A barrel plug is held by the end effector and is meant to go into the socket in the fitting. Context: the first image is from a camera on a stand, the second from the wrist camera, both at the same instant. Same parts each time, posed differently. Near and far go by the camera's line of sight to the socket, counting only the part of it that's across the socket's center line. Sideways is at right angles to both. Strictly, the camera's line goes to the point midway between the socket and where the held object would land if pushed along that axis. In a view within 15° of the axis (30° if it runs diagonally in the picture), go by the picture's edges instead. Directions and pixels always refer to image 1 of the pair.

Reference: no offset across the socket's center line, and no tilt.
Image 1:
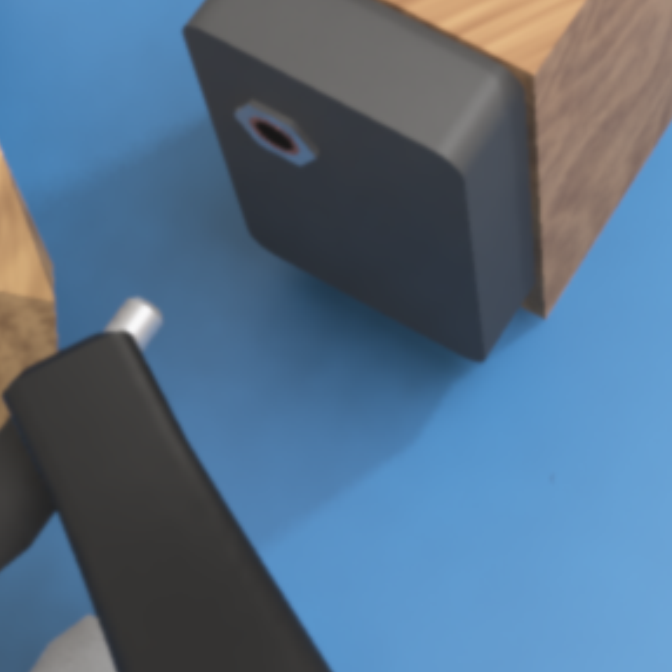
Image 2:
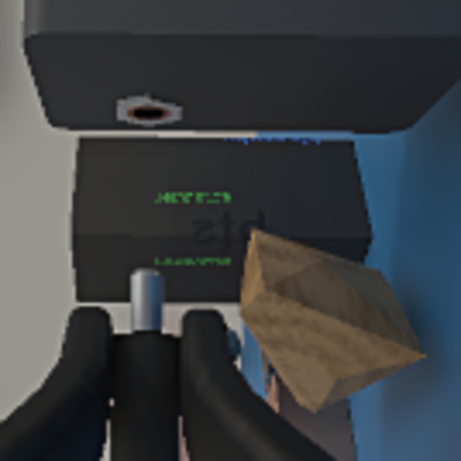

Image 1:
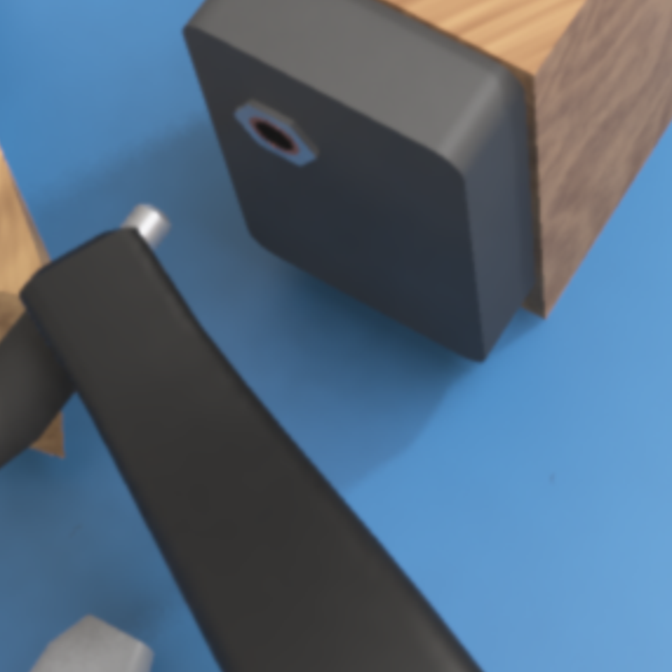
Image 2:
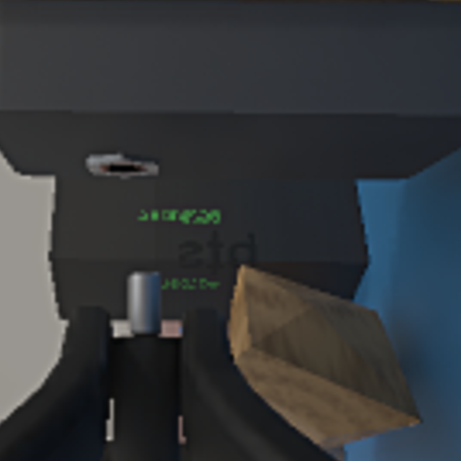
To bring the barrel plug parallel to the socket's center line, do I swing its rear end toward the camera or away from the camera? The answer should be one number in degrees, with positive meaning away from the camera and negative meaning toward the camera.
-1

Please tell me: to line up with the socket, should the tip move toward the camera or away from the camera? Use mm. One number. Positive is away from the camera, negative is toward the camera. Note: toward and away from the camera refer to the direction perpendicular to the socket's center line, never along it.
-7
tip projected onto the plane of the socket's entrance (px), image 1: (226,121)
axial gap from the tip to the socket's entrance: 16 mm

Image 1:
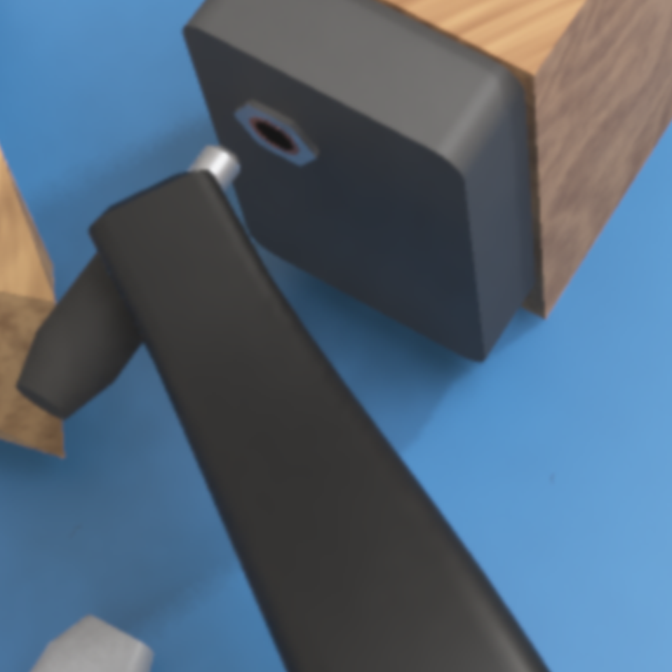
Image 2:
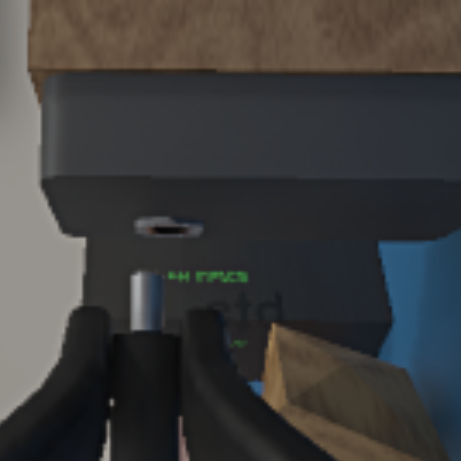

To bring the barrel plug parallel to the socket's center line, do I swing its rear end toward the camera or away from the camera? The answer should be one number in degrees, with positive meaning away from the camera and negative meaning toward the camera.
0

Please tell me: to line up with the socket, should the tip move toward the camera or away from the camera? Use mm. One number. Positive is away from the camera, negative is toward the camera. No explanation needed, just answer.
2
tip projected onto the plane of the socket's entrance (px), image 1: (255,115)
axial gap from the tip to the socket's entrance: 7 mm

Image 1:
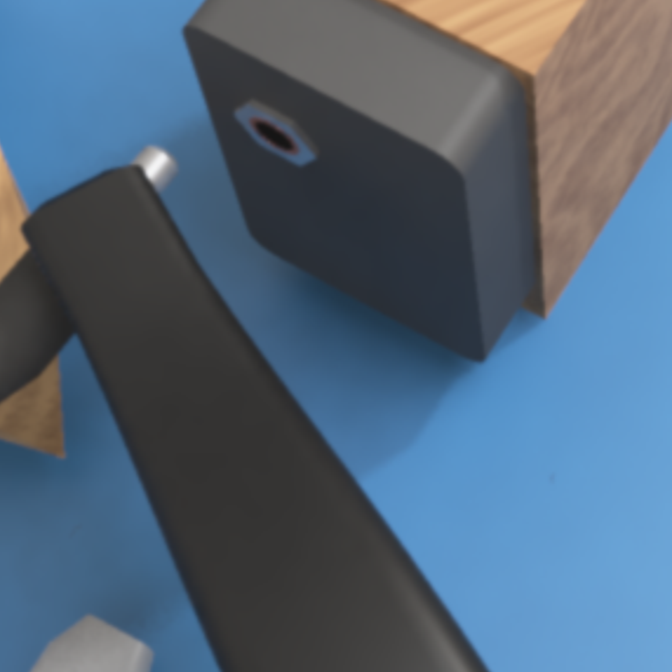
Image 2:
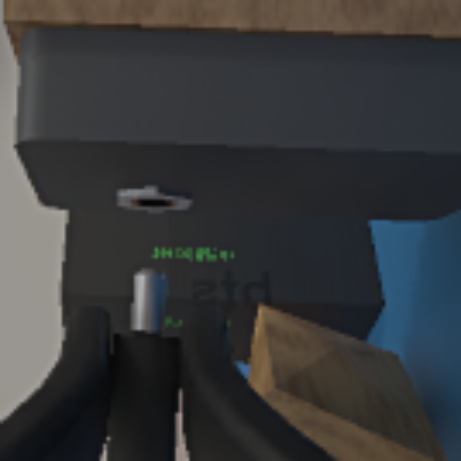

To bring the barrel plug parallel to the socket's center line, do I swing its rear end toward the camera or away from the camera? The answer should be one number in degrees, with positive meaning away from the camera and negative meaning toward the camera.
0
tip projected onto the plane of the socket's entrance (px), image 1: (207,100)
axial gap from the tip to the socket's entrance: 10 mm

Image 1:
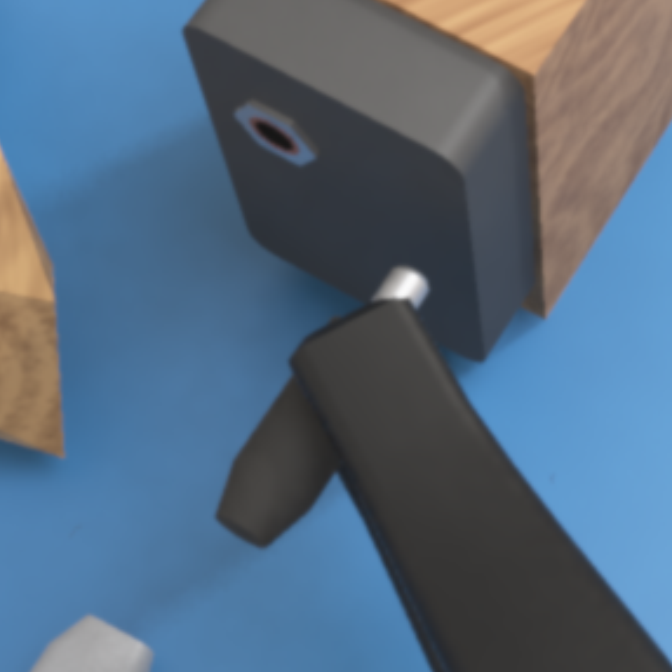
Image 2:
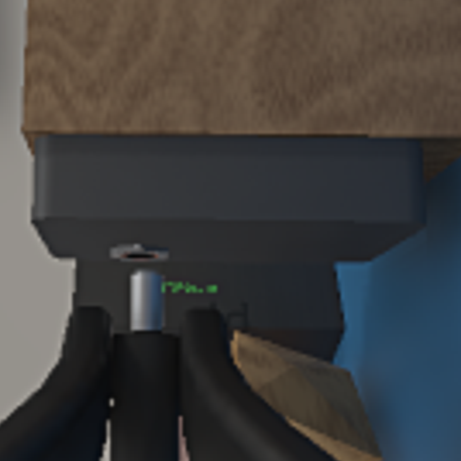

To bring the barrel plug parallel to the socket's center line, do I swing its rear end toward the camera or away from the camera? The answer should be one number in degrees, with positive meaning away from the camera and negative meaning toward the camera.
0
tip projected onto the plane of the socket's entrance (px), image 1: (444,229)
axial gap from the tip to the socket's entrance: 8 mm
